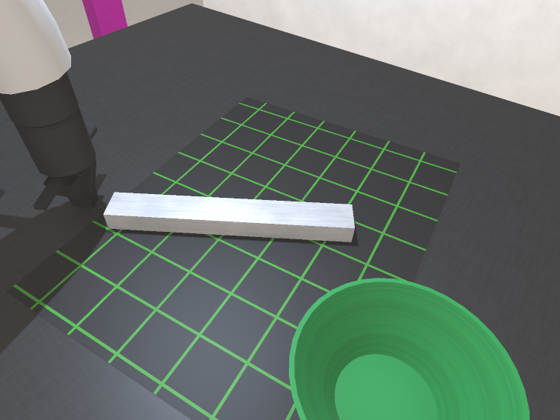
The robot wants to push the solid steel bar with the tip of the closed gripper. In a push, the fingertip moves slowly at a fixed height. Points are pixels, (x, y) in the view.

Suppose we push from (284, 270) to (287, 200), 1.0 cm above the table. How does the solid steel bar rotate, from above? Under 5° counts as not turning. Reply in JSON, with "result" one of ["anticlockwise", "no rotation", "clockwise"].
{"result": "anticlockwise"}
